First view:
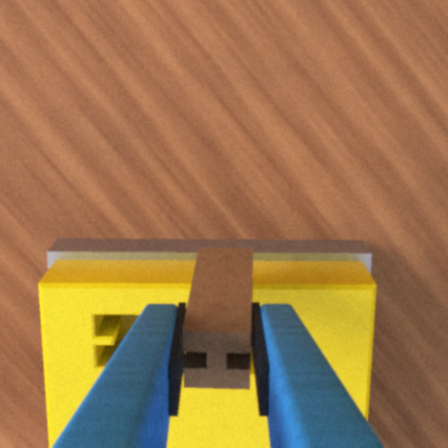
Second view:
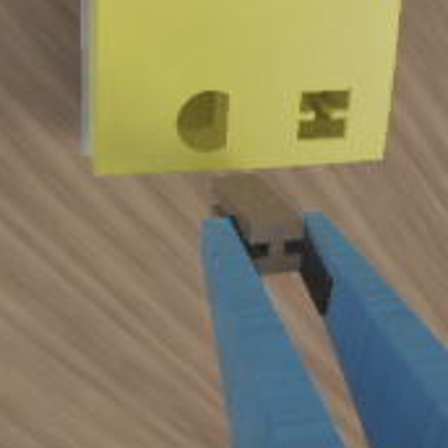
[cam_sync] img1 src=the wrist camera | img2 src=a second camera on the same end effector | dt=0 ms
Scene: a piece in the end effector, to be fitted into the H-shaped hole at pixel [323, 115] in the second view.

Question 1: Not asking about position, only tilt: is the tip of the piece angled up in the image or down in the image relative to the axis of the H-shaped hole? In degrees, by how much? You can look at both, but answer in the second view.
down, 8°
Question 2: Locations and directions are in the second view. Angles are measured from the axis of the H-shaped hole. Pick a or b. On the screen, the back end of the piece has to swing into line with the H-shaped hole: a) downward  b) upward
a
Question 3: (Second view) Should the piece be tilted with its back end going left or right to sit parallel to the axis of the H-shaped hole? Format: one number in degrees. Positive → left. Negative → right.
2
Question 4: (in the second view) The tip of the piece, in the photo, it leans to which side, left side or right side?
left
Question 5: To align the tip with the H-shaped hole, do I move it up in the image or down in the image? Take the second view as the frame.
up
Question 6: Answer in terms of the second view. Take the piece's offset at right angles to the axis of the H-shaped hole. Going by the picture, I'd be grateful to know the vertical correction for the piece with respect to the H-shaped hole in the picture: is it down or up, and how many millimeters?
Up, 19.0 mm
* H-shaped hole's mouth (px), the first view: [123, 341]
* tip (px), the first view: [225, 272]
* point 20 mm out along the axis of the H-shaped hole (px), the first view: [108, 384]
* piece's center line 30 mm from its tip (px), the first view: [217, 350]
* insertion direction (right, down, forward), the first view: [-0.01, -0.26, 0.97]
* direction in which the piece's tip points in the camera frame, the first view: [0.04, -0.39, 0.92]
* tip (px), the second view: [232, 197]
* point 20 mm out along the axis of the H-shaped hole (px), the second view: [352, 147]
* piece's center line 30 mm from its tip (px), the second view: [271, 243]
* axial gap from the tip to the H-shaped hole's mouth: 4.8 mm
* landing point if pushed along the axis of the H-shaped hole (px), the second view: [228, 188]
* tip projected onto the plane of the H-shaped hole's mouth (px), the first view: [225, 265]
